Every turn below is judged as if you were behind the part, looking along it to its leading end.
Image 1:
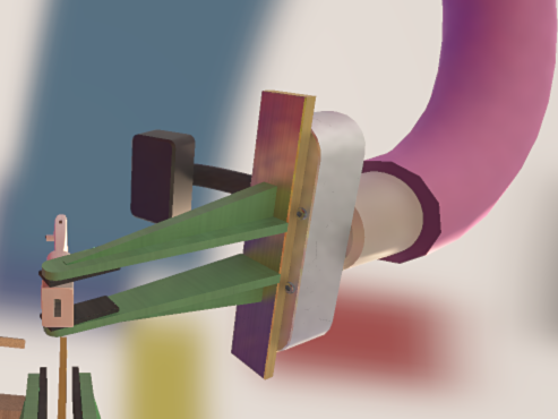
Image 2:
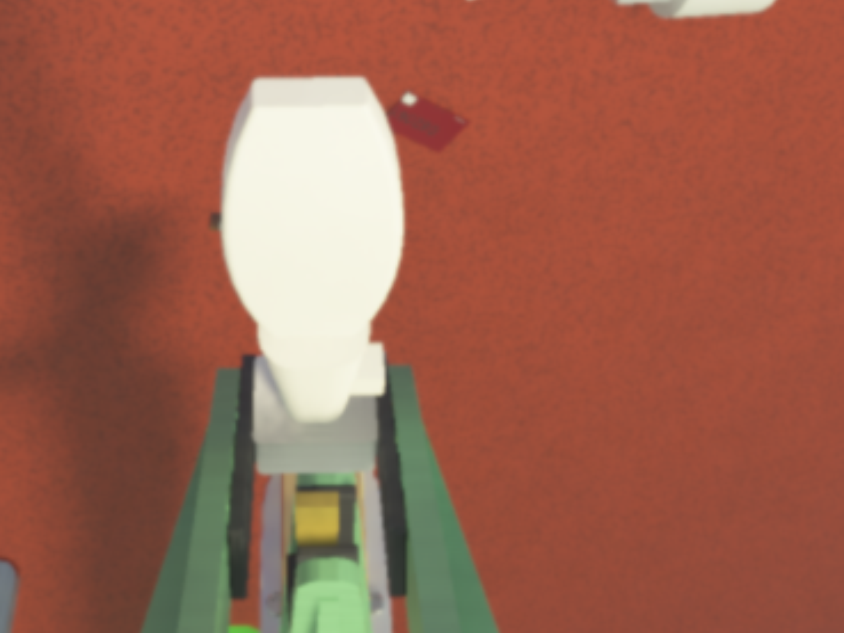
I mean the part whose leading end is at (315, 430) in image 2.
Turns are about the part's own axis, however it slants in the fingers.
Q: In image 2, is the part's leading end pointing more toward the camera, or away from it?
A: away

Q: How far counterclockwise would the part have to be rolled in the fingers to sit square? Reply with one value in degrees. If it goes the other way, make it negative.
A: 0

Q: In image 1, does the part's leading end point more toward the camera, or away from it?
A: toward
